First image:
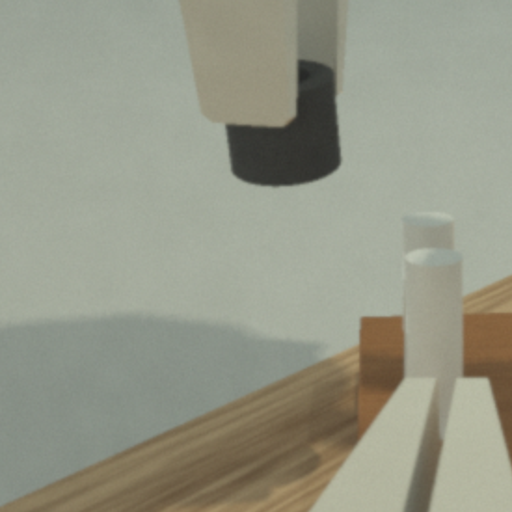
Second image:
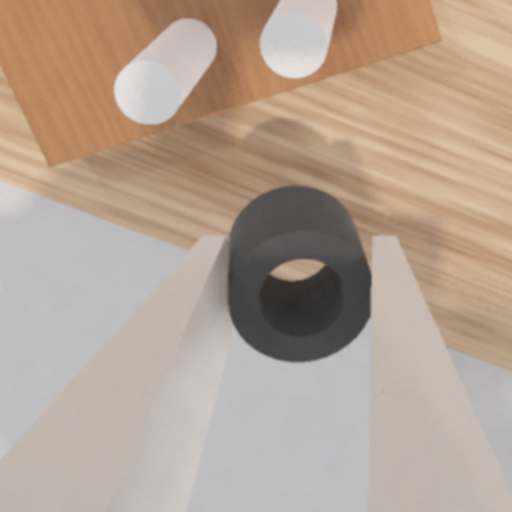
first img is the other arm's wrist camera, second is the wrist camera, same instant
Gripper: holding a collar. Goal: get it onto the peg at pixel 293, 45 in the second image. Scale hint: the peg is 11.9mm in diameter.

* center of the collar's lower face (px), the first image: [286, 165]
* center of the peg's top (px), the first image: [433, 256]
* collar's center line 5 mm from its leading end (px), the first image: [284, 142]
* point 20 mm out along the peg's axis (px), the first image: [433, 162]
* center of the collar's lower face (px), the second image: [293, 245]
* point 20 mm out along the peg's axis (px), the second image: [282, 73]
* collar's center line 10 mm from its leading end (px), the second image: [298, 271]
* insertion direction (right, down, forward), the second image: [0.00, -0.34, 0.94]
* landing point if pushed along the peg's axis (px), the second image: [301, 206]
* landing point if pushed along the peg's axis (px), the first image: [290, 246]
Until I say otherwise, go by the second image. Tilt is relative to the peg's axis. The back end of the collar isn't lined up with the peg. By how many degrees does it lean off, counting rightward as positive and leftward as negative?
+8°
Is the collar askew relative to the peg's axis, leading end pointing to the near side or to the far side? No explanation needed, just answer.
far side
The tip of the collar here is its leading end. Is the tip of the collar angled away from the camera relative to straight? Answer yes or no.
yes
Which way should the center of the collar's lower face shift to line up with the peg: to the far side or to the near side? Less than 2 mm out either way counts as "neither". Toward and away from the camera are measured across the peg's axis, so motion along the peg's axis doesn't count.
near side
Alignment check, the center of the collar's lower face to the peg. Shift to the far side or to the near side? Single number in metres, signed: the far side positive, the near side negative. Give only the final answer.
-0.0294
